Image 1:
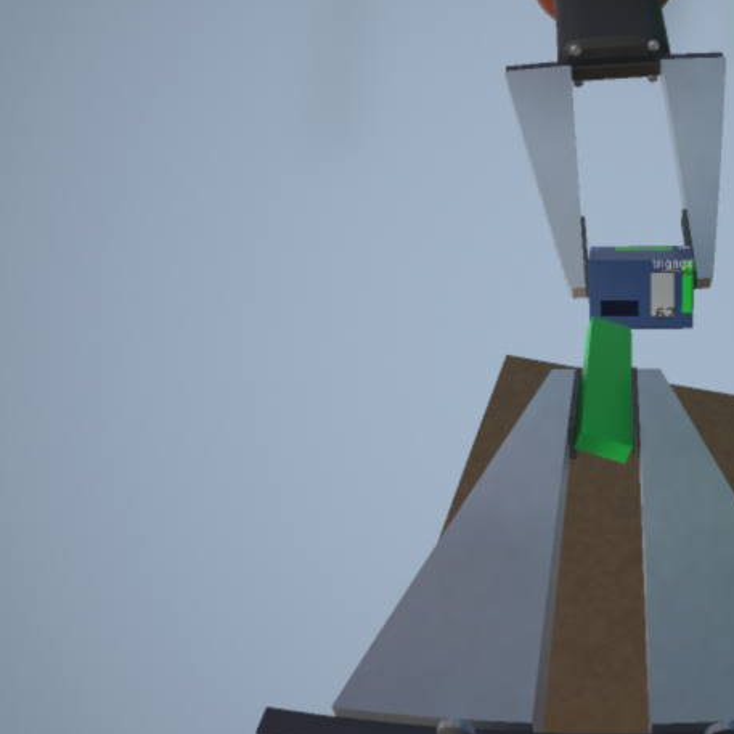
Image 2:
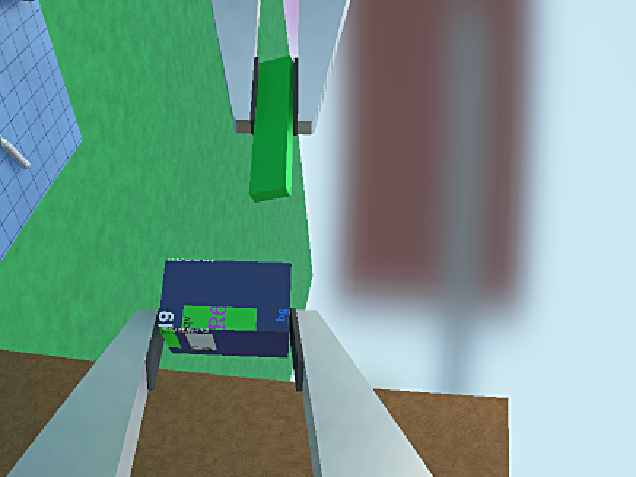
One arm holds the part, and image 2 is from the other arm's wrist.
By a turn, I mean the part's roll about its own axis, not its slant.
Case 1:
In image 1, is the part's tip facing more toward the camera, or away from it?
Away
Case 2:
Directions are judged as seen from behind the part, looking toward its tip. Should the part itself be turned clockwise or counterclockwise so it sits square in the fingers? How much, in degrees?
20 deg counterclockwise
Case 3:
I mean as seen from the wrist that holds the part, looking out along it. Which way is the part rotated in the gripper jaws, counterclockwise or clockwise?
Clockwise
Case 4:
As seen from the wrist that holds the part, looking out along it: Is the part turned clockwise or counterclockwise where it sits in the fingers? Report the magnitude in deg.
20 deg clockwise
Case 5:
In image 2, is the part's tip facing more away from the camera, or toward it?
Toward
